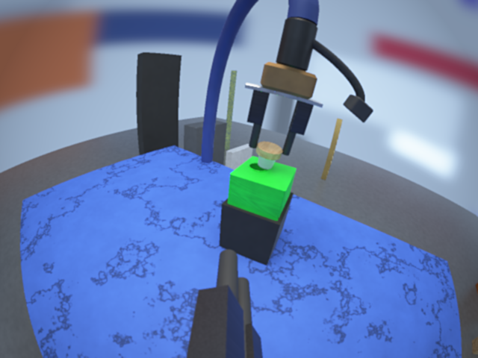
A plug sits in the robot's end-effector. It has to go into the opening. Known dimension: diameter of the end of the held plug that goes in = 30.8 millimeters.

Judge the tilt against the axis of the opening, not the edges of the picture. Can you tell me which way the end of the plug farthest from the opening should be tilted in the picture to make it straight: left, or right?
Left

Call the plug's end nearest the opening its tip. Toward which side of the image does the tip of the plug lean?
Left

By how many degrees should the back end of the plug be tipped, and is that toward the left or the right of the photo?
5.4°, toward the left.

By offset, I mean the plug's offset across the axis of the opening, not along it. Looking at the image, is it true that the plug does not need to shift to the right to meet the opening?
Yes

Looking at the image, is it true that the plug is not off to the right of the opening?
No

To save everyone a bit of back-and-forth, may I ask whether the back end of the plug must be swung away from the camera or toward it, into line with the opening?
Away

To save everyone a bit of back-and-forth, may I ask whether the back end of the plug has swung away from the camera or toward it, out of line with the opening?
Toward

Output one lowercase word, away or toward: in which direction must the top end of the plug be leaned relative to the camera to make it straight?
away
